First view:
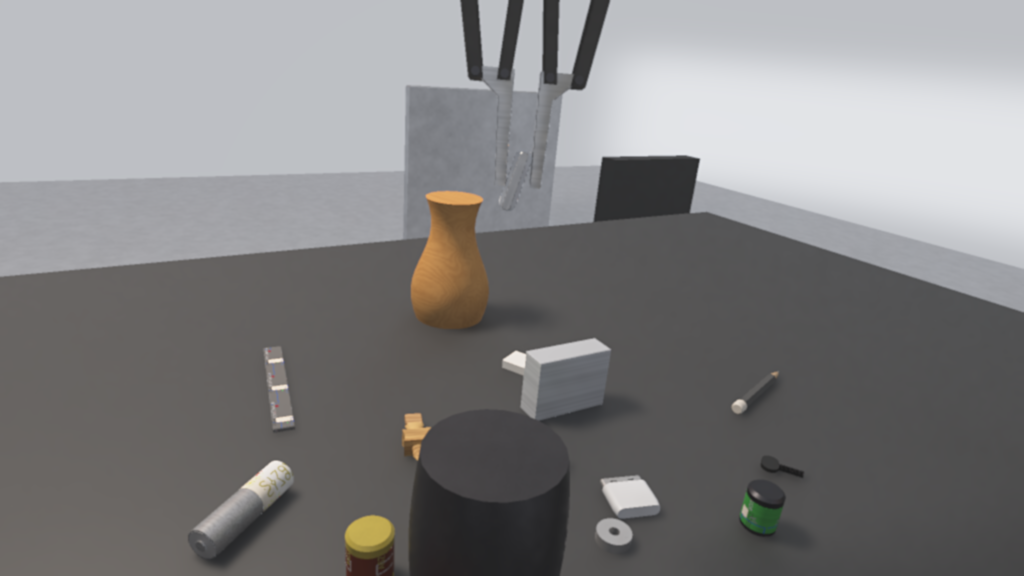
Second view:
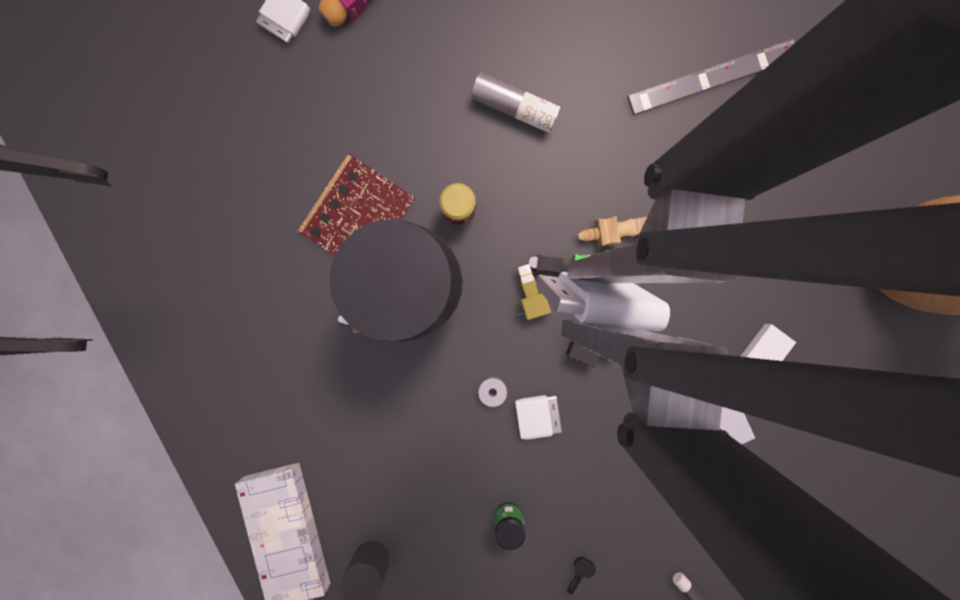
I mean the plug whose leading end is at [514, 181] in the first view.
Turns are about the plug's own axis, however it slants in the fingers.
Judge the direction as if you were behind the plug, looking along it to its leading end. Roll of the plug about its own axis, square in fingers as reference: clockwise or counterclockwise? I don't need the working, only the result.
counterclockwise
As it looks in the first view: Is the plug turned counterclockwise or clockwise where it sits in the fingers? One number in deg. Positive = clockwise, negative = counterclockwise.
15
